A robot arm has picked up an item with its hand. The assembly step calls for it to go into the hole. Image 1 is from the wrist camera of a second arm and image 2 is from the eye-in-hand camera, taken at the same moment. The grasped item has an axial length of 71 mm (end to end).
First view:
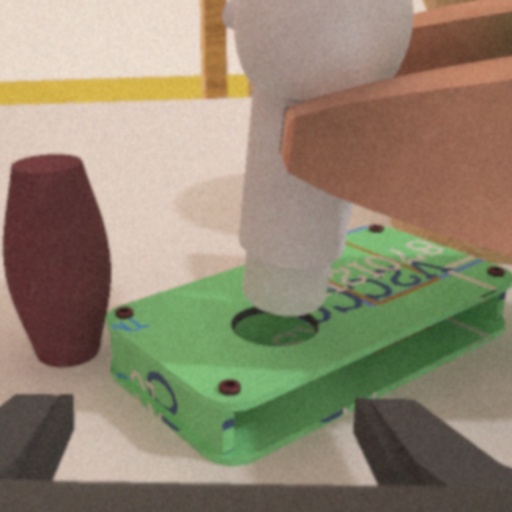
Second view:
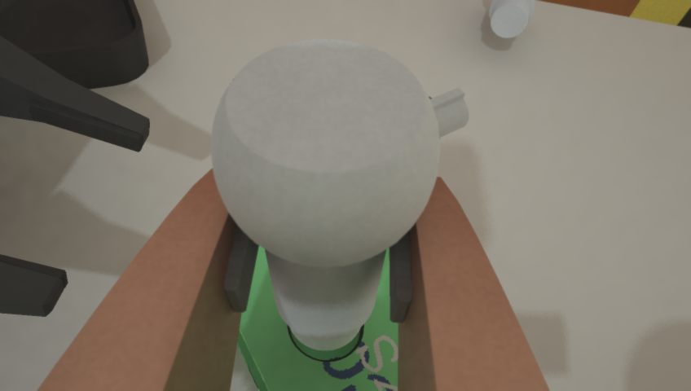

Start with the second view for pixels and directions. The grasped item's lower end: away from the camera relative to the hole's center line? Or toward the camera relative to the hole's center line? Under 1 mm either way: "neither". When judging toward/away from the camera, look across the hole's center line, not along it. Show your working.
The second view: tip at [325, 313], hole at [326, 323]
The first view: tip at [283, 293], hole at [274, 324]
Let g be the gap along the axis, d the offset away from the second view's camera, and s the offset to the right in the second view
s ≈ -0.8 mm
In the second view it looks 2.2 mm out along the axis: 0.44 g + 0.9 d + 0.01 s = 2.2
In the first view it looks 7.3 mm out along the axis: 0.88 g + 0.03 d + 0.48 s = 7.3
Solving: g = 8.8 mm, d = -1.8 mm
So: toward
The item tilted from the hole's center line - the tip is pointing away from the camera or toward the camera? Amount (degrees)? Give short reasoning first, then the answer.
Tip at [325, 313]
50 mm back along its center line: [326, 196]
If it were straight, that would be at [363, 183]
The difference has a component of 20.8 px toward the camera
At about 4.29 px/mm, that's 20.8 / 4.29 = 4.8 mm
Its back end leans asin(4.8 / 50) = 6° that way, so its tip points away from the camera
So: away, 6 deg
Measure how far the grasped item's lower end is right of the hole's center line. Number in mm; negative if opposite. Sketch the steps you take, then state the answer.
Tip at [325, 313], hole at [326, 323]
Gap along the axis ≈ 8.8 mm
Pushed straight in, it lands at [321, 328]
Its miss has a component of 3.0 px left
Scale that way ≈ 3.68 px/mm
Offset = 3.0 / 3.68 = 0.8 mm
So: -0.8
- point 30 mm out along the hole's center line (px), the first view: [277, 205]
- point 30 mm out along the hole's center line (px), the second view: [343, 264]
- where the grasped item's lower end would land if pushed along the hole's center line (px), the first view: [282, 326]
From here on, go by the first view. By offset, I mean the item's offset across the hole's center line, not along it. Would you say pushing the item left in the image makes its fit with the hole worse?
No
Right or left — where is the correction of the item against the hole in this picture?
Left
